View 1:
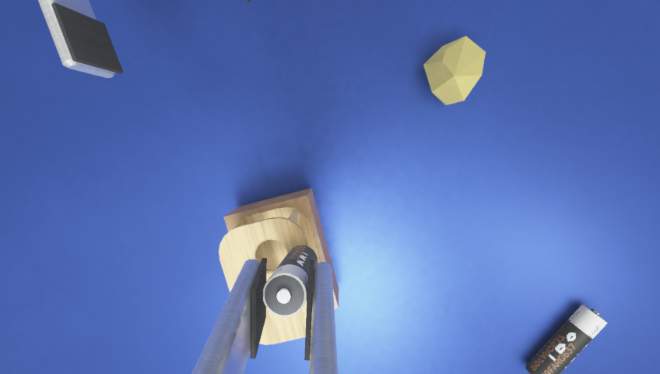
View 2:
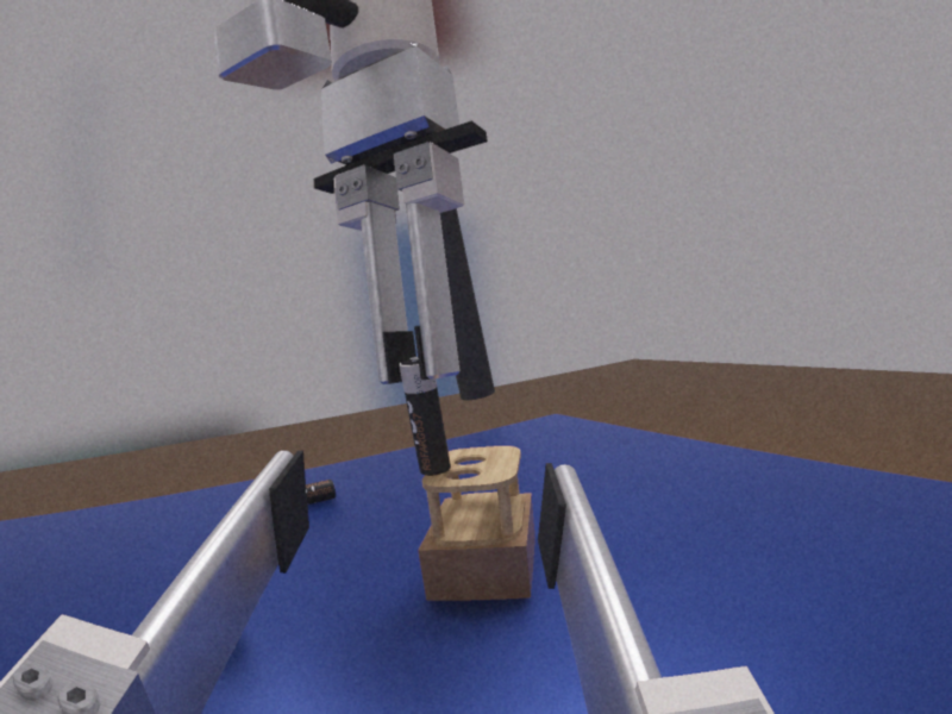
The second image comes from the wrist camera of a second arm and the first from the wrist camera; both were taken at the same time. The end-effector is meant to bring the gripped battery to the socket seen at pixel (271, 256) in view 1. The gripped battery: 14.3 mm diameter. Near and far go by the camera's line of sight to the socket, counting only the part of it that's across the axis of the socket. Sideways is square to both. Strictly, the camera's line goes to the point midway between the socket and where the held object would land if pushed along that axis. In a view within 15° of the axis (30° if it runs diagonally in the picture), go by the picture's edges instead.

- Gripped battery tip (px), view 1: [302, 260]
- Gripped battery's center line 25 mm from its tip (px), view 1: [294, 275]
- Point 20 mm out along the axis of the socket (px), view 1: [261, 272]
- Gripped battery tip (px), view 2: [435, 469]
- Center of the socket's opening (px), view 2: [463, 473]
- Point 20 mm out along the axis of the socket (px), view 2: [457, 428]
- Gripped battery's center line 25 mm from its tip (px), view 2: [425, 417]
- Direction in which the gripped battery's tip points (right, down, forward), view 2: [0.15, 0.97, 0.20]
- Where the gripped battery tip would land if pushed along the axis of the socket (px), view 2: [435, 471]
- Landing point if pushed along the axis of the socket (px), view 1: [302, 260]
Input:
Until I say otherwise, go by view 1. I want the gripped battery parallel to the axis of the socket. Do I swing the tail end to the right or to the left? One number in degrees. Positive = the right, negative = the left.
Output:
3
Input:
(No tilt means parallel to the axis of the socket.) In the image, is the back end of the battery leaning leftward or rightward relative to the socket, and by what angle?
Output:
Leftward, 3°
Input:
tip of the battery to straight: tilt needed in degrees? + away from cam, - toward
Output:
-6°
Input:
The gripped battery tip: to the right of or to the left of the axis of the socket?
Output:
Right
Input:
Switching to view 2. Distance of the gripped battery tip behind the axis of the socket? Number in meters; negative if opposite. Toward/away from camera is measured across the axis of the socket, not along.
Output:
0.008
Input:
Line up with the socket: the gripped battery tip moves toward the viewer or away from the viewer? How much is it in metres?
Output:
0.008 m toward
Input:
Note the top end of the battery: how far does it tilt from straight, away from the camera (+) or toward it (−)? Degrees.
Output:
-6°
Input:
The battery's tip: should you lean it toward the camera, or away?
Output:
toward
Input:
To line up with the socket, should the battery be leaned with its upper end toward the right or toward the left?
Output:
Its upper end should be leaned toward the right.
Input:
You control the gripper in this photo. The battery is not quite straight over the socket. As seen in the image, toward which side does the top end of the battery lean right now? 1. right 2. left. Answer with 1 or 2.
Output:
2
